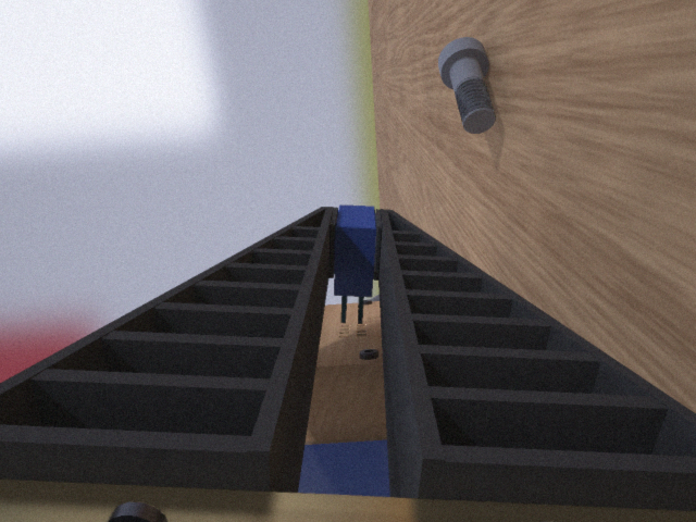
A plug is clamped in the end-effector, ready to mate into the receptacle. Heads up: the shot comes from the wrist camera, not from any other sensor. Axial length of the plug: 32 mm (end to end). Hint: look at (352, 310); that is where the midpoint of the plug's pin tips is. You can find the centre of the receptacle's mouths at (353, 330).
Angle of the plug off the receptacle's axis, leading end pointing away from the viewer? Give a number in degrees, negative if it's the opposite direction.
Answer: +20
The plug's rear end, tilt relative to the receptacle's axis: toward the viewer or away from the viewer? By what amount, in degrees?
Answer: toward, 20°
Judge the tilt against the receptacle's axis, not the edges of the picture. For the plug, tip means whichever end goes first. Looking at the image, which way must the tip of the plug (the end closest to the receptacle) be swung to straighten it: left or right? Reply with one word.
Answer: right
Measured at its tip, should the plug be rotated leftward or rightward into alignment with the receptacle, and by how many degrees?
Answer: Rightward, 6°
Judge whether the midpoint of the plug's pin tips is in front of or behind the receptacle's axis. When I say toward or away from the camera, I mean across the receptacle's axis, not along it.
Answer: behind
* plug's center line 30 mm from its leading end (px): (356, 220)
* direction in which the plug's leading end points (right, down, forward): [-0.04, 0.92, 0.38]
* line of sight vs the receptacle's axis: 78°
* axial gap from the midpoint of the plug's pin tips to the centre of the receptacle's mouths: 5.7 mm
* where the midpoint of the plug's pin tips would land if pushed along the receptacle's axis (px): (353, 327)
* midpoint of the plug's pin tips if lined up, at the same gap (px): (351, 311)
